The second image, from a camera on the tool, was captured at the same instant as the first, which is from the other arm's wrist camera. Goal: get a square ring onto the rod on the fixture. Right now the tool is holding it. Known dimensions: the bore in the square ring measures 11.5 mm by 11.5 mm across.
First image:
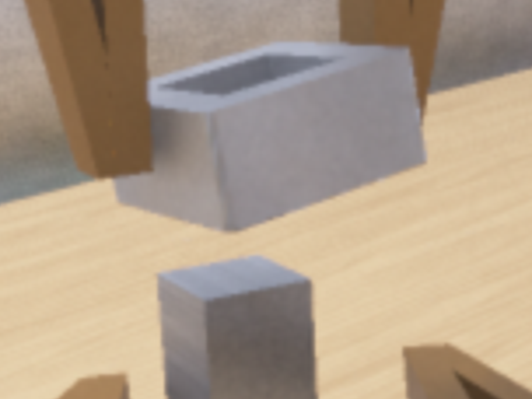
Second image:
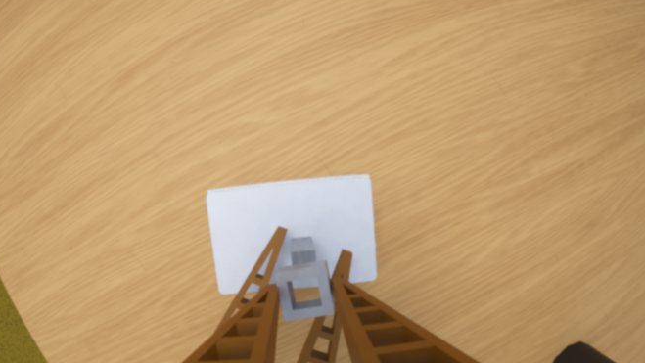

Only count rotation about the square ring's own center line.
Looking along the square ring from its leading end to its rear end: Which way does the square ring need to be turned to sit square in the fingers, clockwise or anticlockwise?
anticlockwise
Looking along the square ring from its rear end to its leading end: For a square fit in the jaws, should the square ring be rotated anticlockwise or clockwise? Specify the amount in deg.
6 deg clockwise
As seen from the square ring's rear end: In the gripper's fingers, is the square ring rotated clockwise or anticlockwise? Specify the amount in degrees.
6 deg anticlockwise
